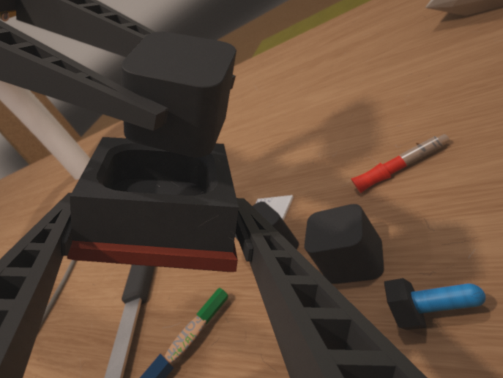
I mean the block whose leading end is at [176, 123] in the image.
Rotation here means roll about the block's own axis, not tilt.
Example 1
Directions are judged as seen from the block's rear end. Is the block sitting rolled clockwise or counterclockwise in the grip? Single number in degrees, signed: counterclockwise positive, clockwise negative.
17

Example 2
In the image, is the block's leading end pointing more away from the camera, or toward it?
away

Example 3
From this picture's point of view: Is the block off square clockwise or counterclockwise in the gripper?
counterclockwise

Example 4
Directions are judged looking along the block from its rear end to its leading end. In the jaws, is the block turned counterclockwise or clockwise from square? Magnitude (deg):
17° counterclockwise

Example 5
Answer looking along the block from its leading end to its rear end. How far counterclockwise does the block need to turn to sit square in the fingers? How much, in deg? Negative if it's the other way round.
17
